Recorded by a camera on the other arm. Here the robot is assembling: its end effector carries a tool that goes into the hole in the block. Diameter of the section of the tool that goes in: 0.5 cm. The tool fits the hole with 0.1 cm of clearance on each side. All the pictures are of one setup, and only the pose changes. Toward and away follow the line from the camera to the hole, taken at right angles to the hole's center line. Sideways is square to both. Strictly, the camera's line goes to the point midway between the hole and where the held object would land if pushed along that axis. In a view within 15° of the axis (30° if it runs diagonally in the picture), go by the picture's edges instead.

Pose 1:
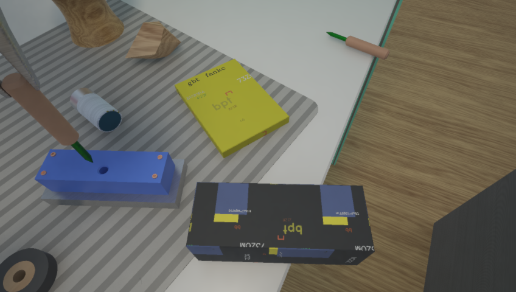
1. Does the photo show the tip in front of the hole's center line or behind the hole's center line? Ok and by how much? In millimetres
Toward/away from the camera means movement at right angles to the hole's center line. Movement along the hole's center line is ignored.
0 mm
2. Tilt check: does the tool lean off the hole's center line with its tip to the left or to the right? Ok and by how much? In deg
Left, 0.6°
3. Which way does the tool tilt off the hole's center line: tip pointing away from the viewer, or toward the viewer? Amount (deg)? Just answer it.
0.0°
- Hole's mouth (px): [103, 169]

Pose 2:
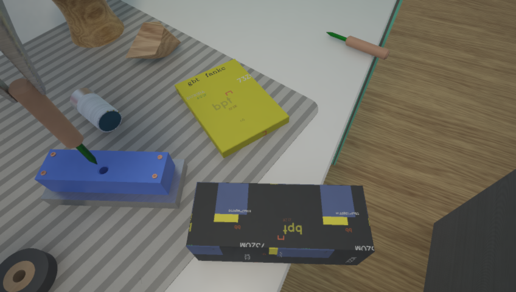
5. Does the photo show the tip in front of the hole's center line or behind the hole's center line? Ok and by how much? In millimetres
In front, 1 mm
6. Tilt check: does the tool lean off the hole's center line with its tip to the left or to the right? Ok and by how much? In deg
0.0°
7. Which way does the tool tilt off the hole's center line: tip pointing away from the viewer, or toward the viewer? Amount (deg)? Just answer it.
0.0°
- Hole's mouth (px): [103, 169]

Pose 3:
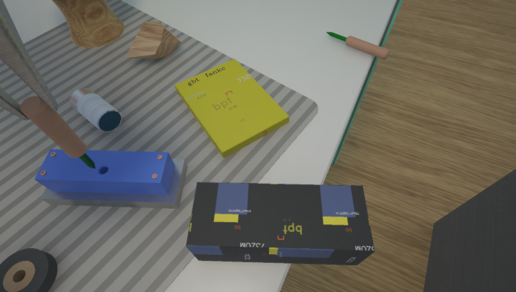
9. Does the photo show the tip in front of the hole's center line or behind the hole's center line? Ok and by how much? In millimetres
In front, 1 mm
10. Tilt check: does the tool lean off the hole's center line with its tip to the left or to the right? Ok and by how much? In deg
Left, 0.8°
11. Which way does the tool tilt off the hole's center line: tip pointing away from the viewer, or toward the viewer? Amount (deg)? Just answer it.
Away, 9.5°
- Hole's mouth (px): [103, 169]

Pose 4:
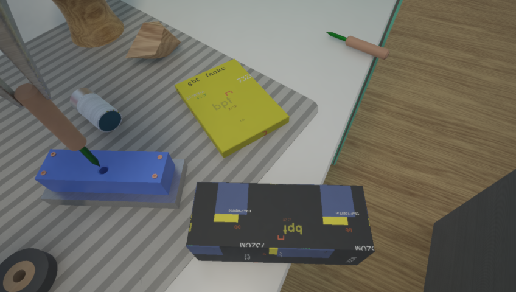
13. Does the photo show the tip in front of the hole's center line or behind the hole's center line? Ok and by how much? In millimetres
0 mm
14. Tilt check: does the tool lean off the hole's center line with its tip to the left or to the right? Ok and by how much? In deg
0.0°
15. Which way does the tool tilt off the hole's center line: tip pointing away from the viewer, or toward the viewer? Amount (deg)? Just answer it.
0.0°
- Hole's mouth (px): [103, 169]

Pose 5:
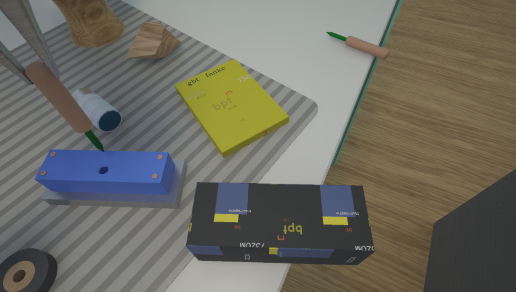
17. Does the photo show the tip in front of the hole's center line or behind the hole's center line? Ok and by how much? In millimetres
Behind, 7 mm
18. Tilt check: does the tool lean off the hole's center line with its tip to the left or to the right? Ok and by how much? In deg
Left, 1.6°
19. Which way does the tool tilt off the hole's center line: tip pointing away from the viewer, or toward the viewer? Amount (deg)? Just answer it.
Toward, 1.3°
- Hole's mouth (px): [103, 169]

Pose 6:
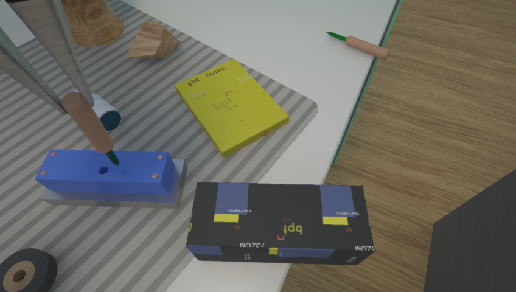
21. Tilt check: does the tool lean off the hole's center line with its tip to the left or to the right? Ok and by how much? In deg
Left, 2.8°
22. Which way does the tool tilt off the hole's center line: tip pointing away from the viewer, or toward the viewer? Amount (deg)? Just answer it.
Away, 8.4°
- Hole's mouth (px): [103, 169]

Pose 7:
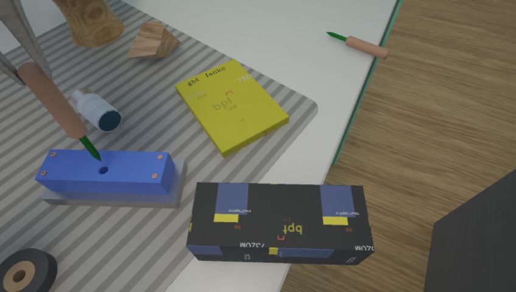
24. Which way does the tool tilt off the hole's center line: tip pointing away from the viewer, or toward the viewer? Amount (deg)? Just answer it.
Toward, 8.0°
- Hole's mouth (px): [103, 169]

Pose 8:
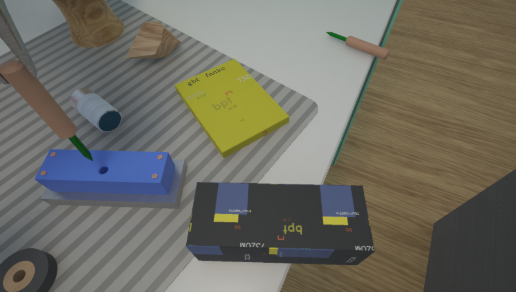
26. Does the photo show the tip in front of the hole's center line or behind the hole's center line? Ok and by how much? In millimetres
0 mm
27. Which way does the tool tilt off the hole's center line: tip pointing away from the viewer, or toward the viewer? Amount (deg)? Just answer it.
Toward, 7.4°
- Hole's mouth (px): [103, 169]
